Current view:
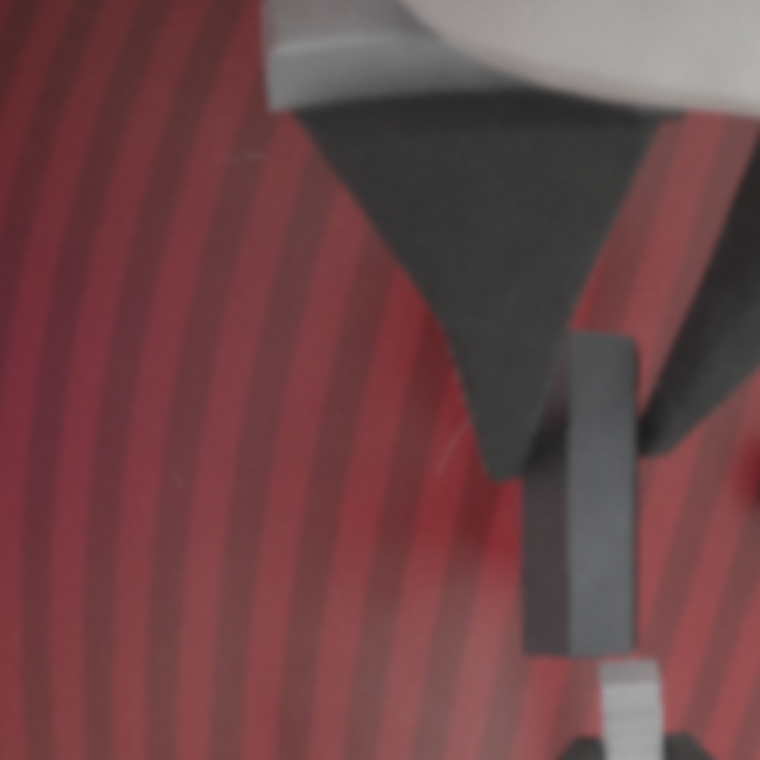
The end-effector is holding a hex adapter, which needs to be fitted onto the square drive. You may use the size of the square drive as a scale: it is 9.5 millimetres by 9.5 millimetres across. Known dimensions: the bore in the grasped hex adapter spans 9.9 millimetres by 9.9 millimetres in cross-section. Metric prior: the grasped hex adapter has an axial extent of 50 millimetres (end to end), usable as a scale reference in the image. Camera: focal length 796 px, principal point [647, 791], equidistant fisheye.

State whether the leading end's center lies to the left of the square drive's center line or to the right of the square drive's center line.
left

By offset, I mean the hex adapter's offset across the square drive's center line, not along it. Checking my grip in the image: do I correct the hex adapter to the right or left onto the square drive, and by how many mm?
Right, 7.3 mm

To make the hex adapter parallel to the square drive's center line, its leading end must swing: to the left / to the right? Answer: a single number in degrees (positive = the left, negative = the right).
-3

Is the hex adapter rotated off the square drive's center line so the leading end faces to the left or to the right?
left

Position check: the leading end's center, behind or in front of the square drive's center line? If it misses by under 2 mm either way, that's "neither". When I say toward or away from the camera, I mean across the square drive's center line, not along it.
neither

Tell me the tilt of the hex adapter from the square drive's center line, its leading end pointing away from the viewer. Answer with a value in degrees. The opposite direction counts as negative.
-16

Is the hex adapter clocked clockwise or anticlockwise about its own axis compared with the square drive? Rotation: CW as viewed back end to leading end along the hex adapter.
anticlockwise

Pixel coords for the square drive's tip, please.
[628, 672]

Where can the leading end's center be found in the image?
[582, 652]

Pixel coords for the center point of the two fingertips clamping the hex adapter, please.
[578, 455]

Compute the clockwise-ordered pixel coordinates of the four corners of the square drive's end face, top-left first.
[598, 662], [655, 659], [660, 682], [600, 686]

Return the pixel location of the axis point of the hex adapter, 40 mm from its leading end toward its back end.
[581, 402]

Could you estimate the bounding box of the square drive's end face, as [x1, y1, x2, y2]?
[598, 659, 660, 686]

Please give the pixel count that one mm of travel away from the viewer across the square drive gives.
2.5

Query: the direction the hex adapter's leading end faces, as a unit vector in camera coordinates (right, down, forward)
[0.00, 0.96, 0.28]

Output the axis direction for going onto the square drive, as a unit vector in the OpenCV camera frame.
[0.03, 0.84, 0.54]

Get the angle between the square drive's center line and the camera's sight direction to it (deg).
66°

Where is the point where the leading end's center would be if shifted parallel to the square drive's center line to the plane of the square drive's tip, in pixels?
[583, 676]
